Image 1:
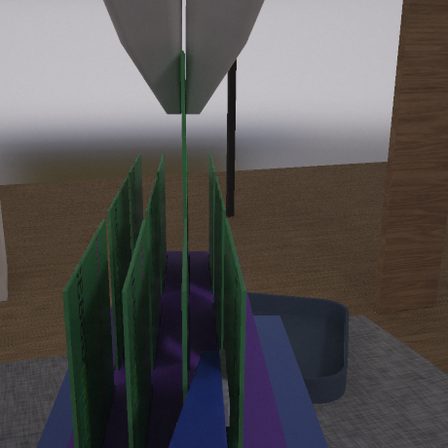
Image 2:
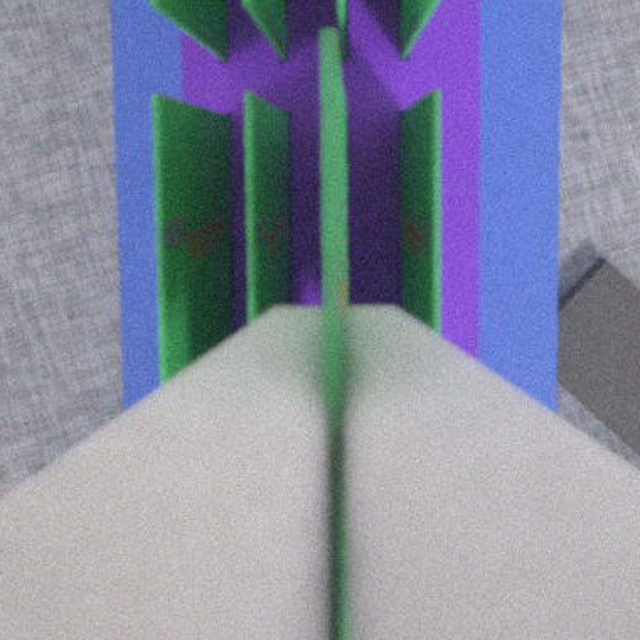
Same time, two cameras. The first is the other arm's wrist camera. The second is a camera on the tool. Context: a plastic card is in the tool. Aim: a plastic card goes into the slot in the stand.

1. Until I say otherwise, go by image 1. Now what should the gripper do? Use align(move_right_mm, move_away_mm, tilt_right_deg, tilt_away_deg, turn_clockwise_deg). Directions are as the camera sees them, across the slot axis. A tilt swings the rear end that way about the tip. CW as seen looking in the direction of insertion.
align(0.0, -0.1, 0, 0, 0)
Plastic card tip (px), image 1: (187, 308)
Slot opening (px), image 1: (187, 332)
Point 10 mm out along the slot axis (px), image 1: (187, 306)
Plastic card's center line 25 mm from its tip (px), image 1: (185, 240)
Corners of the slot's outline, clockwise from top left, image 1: (185, 304), (189, 304), (189, 367), (185, 367)
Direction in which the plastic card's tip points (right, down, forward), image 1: [0.02, 0.95, 0.31]
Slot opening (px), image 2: (345, 257)
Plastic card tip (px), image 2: (344, 264)
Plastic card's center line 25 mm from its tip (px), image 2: (343, 290)
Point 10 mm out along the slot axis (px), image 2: (345, 265)
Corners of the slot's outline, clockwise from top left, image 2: (340, 118), (347, 118), (349, 393), (343, 393)
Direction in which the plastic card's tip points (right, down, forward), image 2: [0.05, -0.08, 1.00]
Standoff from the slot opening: 9 mm
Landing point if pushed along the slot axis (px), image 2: (345, 257)
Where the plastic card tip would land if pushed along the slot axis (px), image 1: (187, 332)
